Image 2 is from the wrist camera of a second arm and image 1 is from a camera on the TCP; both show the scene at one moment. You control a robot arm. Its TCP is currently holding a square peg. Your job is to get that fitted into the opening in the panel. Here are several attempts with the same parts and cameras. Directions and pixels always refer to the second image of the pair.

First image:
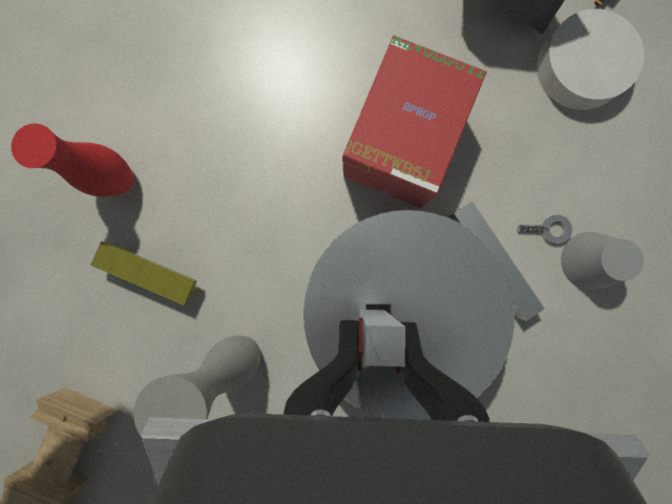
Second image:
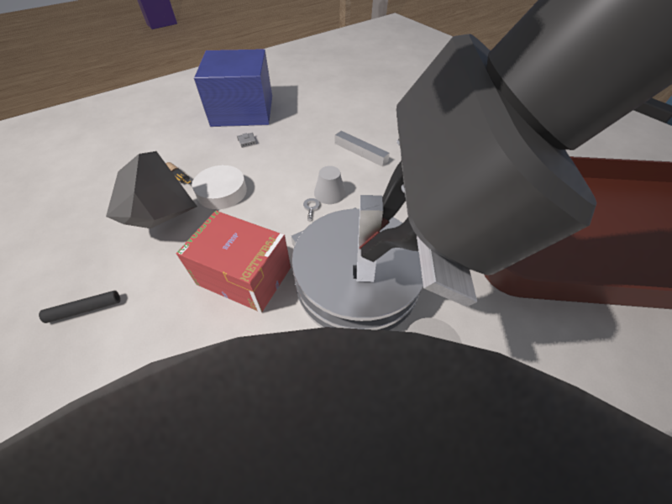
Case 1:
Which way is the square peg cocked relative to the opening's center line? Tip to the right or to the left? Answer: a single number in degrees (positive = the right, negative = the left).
2

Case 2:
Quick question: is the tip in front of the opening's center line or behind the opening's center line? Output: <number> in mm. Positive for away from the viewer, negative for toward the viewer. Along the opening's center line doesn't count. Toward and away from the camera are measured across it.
-2.9
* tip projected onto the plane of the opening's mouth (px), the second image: (364, 276)
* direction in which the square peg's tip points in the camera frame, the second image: [0.03, 0.59, 0.80]

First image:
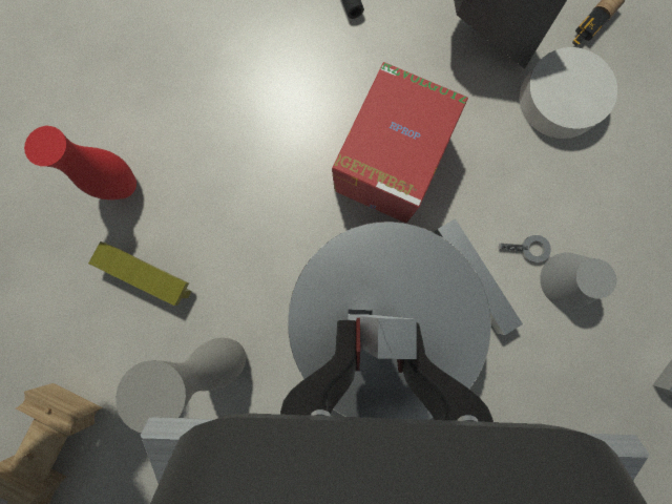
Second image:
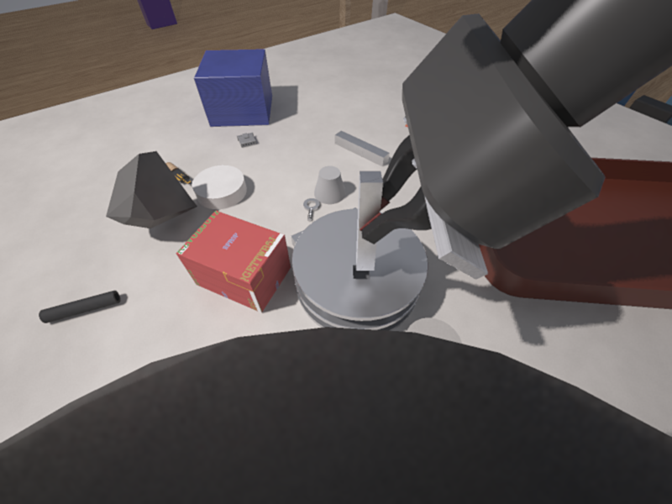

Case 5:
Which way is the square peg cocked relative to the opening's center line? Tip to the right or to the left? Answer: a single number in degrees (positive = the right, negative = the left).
3
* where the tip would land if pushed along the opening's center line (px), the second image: (363, 272)
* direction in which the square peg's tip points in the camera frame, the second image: [0.03, 0.69, 0.72]

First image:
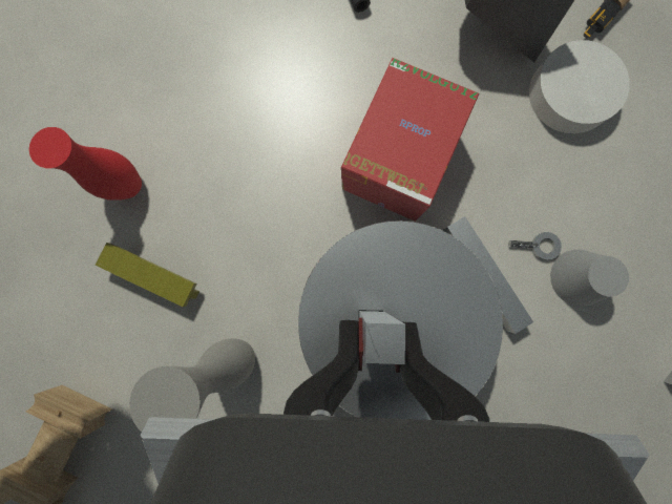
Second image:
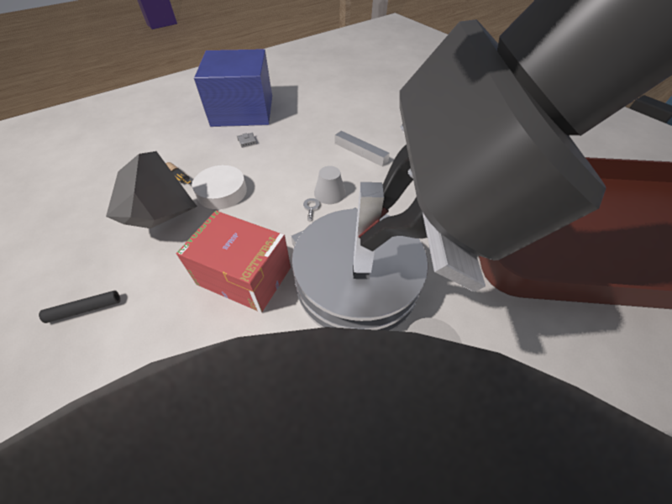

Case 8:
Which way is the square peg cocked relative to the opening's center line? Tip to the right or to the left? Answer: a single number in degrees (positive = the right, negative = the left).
0

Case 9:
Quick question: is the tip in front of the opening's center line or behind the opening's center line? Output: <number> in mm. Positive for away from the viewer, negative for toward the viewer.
0.0
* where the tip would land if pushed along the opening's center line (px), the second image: (361, 272)
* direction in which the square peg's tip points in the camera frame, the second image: [0.00, 0.59, 0.81]

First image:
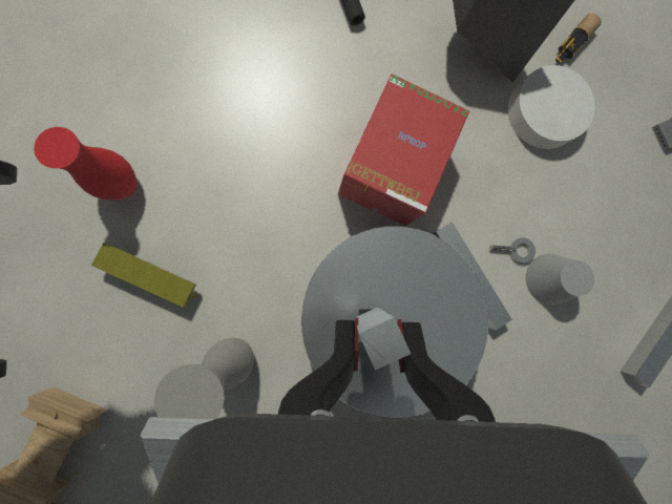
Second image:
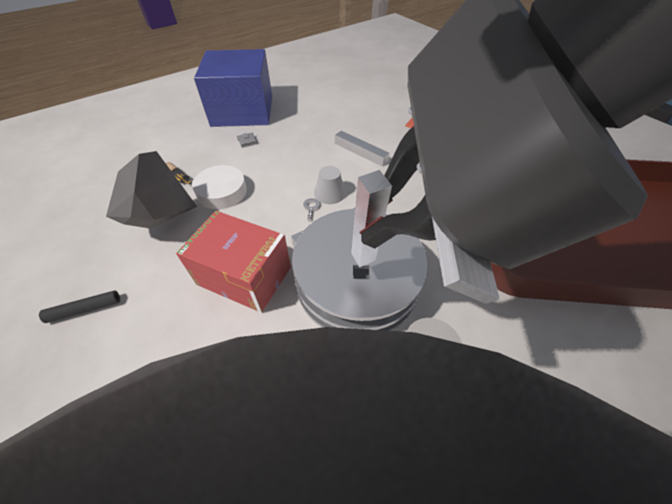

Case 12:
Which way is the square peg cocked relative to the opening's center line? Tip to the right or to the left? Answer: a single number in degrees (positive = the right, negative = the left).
-1

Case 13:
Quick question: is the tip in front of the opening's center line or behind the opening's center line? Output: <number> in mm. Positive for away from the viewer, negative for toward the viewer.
-2.7
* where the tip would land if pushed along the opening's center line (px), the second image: (361, 275)
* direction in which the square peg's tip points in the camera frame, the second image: [0.00, 0.51, 0.86]
